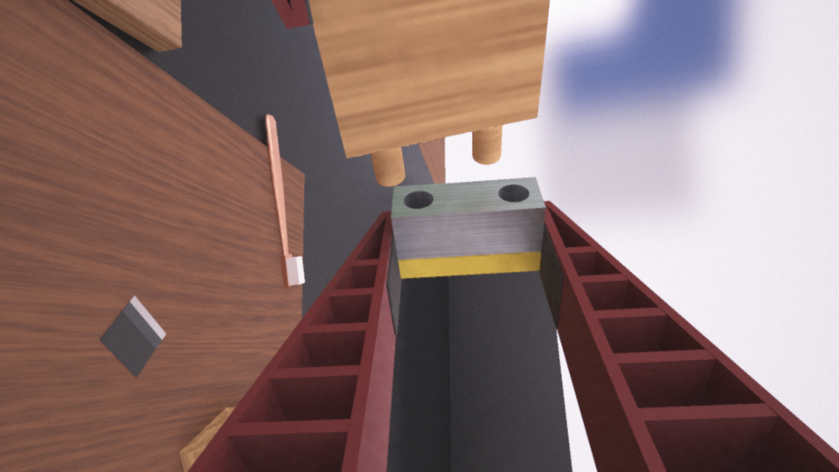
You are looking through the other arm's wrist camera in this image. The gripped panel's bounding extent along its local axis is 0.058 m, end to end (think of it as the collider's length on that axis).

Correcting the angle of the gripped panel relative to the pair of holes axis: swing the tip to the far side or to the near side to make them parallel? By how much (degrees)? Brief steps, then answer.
If it were straight, the gripped panel would be seen about 58° from end-on
It's seen about 51° from end-on
Its tail end leans 58 - 51 = 7° to the near side, so its tip points to the far side
Answer: near side, 7 degrees

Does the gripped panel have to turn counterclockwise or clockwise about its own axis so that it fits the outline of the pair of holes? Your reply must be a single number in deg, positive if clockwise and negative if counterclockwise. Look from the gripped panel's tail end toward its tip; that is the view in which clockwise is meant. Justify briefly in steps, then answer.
Across its tip, its midline runs from x=376, y=181 to x=499, y=154
Matched to the pair of holes, that would run from x=376, y=172 to x=503, y=163
So it's rolled about 13° counterclockwise
Answer: +13

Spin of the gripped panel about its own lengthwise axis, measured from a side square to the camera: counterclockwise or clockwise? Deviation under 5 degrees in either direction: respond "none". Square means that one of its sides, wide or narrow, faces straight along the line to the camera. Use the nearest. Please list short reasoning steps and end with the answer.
Across its tip, its midline runs from x=376, y=181 to x=499, y=154
Square to the camera, that would run from x=376, y=172 to x=503, y=162
So it's rolled about 12° counterclockwise
Answer: counterclockwise

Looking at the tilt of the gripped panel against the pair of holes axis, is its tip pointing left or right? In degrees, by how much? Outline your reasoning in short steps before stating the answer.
Tip at x=439, y=167
30 mm back along its center line: x=431, y=62
If it were straight, that would be at x=430, y=55
The difference has a component of 0.5 px right
At about 4.45 px/mm, that's 0.5 / 4.45 = 0.1 mm
Its tail end leans asin(0.1 / 30) = 0° that way
Answer: 0 degrees

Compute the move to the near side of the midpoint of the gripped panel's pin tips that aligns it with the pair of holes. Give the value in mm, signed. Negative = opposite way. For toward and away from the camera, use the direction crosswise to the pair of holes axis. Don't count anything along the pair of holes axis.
+0.3
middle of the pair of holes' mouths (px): x=465, y=196
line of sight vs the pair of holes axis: 54 degrees
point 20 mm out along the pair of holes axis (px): x=463, y=132
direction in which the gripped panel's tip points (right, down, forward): [0.09, 0.68, 0.73]
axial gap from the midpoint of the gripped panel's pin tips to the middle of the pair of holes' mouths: 9.8 mm
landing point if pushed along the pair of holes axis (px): x=441, y=197
